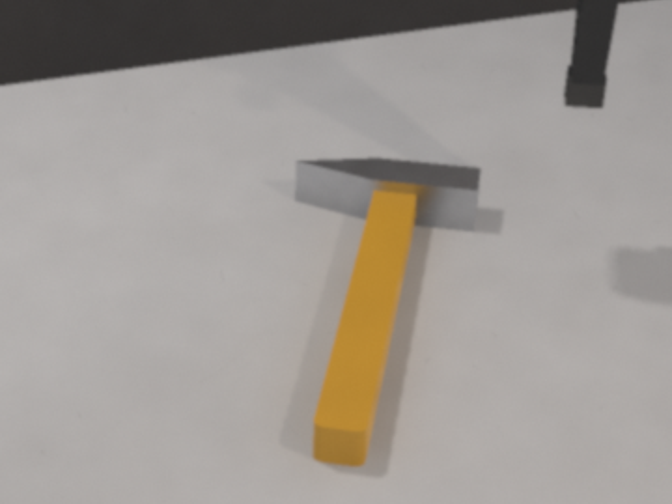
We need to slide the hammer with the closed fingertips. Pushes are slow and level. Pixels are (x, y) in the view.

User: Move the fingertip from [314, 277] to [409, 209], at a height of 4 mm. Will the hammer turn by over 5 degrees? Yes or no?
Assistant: Yes
